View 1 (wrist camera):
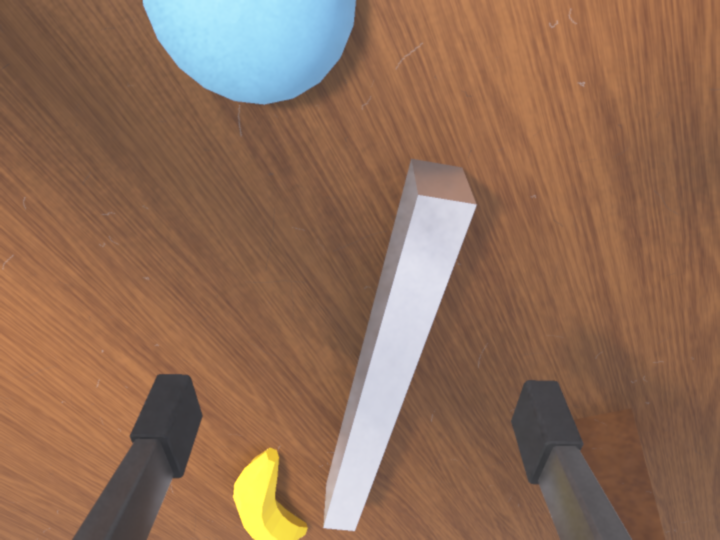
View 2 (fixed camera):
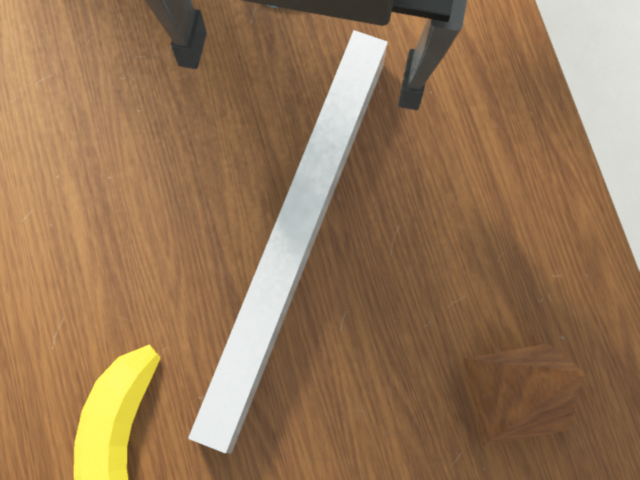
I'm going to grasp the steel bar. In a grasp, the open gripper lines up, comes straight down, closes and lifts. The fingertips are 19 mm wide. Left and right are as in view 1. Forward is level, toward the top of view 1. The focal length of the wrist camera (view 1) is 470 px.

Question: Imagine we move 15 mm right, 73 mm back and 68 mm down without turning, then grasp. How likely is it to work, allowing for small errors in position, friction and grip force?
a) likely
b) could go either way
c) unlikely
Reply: a
